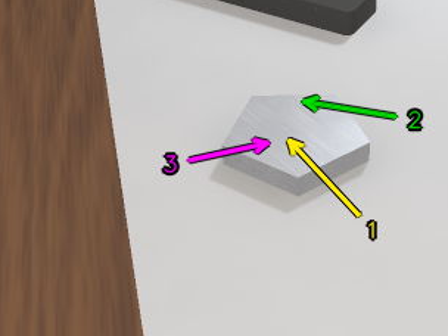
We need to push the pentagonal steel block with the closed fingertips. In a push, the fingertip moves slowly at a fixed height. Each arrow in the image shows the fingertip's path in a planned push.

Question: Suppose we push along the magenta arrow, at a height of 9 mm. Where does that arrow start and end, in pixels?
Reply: From [190, 160] to [267, 143]

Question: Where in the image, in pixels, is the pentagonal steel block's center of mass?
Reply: [296, 138]

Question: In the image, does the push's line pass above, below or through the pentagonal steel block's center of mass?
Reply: Through it

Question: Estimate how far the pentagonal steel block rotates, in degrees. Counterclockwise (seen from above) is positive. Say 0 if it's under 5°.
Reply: 0
